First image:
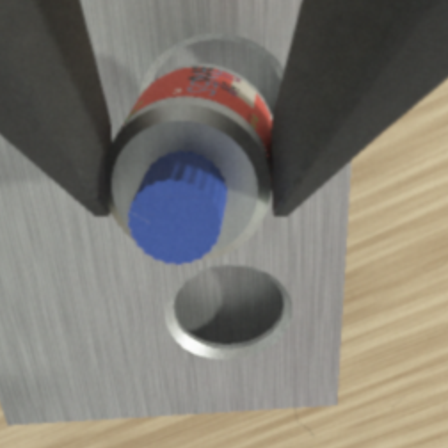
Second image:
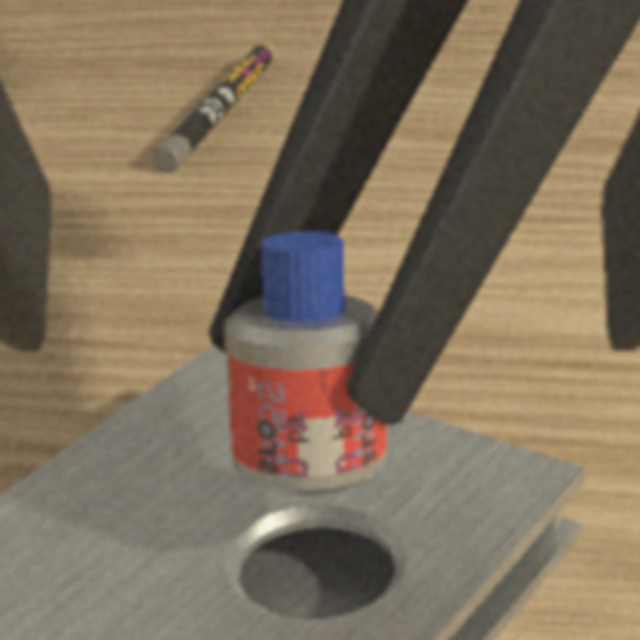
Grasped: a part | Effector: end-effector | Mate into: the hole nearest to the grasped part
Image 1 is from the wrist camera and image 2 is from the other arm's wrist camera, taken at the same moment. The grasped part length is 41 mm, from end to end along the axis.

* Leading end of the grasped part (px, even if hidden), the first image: (203, 132)
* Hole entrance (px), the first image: (216, 107)
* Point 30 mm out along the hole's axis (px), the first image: (221, 185)
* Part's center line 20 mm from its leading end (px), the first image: (191, 170)
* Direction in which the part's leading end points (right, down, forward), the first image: [0.07, -0.46, 0.89]
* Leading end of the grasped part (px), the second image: (309, 468)
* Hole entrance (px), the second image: (315, 559)
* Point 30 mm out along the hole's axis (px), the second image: (306, 419)
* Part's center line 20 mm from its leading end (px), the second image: (306, 360)
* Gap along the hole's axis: 17 mm
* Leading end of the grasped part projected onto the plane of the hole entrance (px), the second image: (314, 543)
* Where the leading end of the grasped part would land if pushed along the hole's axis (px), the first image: (202, 92)
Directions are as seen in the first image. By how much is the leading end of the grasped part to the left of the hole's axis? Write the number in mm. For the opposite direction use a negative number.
3
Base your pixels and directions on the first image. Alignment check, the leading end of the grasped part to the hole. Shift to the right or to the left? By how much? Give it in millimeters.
3 mm right
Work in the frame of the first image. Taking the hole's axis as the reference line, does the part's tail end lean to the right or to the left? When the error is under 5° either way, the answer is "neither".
Left
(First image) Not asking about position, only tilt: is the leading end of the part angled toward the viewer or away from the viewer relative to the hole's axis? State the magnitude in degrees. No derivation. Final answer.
11° away
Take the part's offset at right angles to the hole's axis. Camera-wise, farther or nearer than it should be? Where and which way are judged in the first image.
Nearer
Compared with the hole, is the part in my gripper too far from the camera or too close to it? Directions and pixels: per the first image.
It's too close to the camera.
